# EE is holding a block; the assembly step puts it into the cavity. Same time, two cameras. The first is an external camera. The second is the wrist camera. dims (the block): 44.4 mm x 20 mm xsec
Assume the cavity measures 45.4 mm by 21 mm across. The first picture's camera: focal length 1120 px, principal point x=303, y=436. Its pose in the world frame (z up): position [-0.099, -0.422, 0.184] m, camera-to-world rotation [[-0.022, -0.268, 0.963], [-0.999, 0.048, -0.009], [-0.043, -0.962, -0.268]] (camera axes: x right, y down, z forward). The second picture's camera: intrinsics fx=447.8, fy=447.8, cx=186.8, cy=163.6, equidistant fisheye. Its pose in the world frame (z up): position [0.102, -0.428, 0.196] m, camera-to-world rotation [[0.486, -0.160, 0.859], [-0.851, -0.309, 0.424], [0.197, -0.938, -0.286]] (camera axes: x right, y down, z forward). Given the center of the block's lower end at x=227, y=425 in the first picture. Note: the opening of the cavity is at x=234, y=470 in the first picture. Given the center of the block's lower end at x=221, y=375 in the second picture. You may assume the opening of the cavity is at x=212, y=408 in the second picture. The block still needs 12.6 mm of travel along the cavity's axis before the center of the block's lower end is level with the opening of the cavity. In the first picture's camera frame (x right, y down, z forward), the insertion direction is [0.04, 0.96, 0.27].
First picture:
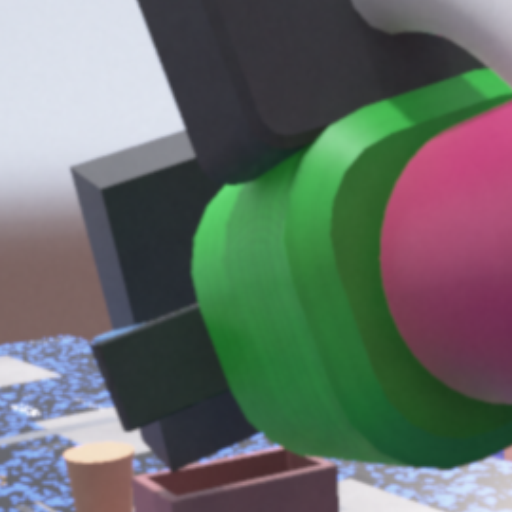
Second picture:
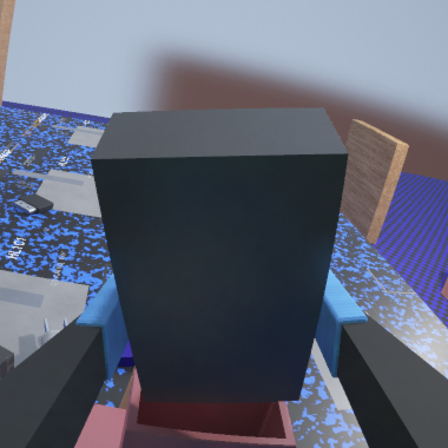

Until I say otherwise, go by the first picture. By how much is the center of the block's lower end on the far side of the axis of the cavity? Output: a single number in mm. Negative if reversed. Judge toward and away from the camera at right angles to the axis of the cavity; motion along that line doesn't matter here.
2.4
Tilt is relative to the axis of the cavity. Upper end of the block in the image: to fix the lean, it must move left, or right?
right
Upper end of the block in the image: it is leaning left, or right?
left
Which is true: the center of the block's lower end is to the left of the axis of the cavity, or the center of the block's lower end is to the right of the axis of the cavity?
left
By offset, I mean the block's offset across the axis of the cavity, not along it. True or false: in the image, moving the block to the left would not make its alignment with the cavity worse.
False
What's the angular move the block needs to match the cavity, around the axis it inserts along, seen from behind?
1.9 degrees counterclockwise
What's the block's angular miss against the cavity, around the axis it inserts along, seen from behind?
1.9 degrees clockwise
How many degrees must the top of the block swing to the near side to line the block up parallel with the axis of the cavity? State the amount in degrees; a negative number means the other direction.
-18.3
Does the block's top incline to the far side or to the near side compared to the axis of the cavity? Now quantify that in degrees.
near side, 18.3 deg
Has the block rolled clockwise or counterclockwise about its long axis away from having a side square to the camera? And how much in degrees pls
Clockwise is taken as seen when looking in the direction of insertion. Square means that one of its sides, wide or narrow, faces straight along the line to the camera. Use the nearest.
counterclockwise, 20.9 deg
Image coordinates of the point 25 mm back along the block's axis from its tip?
x=211, y=348
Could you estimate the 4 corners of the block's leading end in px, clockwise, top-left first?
x=141, y=440, x=278, y=382, x=313, y=410, x=171, y=473
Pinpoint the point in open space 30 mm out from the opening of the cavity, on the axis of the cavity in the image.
x=228, y=366
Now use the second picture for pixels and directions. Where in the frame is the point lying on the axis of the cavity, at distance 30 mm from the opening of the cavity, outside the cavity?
x=237, y=337
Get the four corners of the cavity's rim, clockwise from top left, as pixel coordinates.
x=142, y=375, x=276, y=391, x=286, y=438, x=136, y=423
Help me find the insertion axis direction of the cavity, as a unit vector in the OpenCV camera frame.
[-0.20, 0.94, 0.29]
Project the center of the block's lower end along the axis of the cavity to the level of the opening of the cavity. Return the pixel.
x=212, y=402
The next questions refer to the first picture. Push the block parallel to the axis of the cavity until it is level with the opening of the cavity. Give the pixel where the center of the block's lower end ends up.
x=230, y=468
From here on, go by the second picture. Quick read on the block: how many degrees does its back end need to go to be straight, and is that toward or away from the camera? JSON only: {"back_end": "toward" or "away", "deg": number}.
{"back_end": "away", "deg": 16.9}
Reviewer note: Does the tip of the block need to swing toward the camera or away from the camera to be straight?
The tip needs to swing 16.9° toward the camera.
